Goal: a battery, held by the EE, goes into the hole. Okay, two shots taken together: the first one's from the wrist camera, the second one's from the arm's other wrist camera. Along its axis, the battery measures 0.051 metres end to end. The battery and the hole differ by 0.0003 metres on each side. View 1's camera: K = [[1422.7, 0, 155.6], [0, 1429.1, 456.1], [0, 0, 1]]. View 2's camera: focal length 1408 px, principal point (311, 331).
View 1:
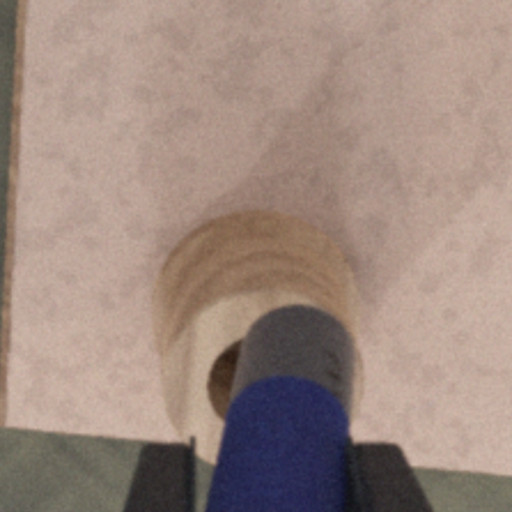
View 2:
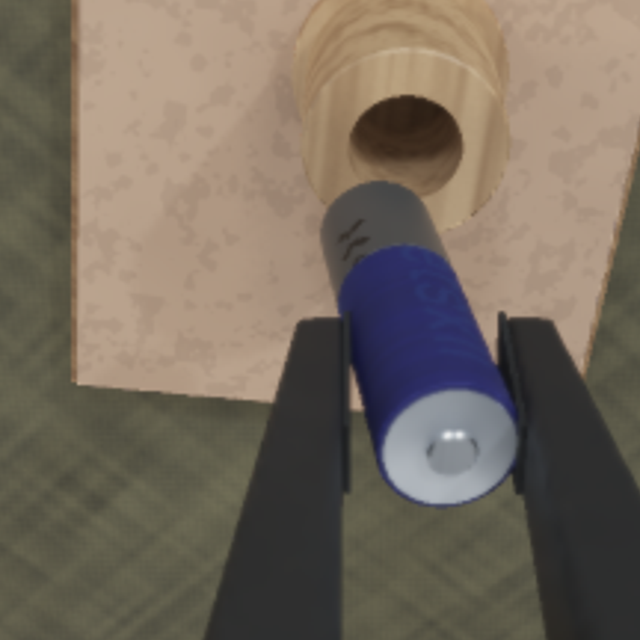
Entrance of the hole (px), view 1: (262, 386)
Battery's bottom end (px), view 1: (298, 355)
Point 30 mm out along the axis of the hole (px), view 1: (274, 494)
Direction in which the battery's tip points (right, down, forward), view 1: [0.15, -0.51, 0.85]
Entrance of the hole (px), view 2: (405, 148)
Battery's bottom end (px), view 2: (375, 232)
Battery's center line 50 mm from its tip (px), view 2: (450, 448)
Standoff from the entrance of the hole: 8 mm
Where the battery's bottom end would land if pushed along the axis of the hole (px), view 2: (374, 202)
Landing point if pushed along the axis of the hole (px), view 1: (293, 331)
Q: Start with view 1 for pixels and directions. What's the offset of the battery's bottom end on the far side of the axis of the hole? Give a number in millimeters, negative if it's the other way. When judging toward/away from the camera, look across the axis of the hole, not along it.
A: -7
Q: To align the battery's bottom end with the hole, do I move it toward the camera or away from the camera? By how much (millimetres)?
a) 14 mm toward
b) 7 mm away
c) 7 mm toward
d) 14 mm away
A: b
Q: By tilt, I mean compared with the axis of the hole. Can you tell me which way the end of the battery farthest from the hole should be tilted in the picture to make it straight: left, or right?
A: Right
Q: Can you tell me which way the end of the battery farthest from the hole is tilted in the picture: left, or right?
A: Left
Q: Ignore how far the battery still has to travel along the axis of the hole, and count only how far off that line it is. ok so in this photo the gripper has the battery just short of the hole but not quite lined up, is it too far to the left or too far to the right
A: too far to the right
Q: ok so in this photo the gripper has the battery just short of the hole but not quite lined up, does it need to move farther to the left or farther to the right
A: farther to the left
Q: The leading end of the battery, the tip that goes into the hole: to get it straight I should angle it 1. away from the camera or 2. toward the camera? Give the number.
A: 1
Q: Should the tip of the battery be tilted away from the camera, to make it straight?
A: Yes
